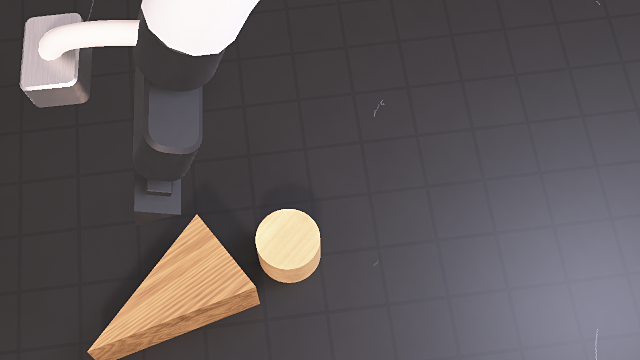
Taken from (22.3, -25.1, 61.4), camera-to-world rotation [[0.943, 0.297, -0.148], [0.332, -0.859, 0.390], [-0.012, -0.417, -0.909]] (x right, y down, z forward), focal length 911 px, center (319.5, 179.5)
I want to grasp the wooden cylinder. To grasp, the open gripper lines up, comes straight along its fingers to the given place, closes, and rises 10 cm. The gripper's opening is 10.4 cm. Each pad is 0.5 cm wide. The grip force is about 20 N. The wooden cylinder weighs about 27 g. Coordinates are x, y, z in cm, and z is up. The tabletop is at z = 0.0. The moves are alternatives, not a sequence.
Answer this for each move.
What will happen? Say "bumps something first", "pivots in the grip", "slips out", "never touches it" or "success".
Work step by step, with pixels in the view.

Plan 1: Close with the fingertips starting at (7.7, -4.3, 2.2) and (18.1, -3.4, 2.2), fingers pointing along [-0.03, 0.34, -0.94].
Open fingertips: (231, 216) and (376, 250)
Their height above the table: 2.2 cm
Way in: clear.
The fingers overlap it by 0.9 cm from their tips.
Width at the pads: 4.3 cm
Once gripped, the pads press on it about 10° from head-on.
Weight: about 27 g
Center of mass: (288, 246)
The pads can hold that.
Answer: success

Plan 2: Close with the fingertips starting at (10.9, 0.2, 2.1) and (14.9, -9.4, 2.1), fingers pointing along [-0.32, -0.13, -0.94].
Open fingertips: (295, 174) and (302, 315)
Their height above the table: 2.1 cm
Way in: clear.
The fingers overlap it by 0.9 cm from their tips.
Width at the pads: 4.2 cm
Once gripped, the pads press on it about 15° from head-on.
Weight: about 27 g
Center of mass: (288, 246)
The pads can hold that.
Answer: success
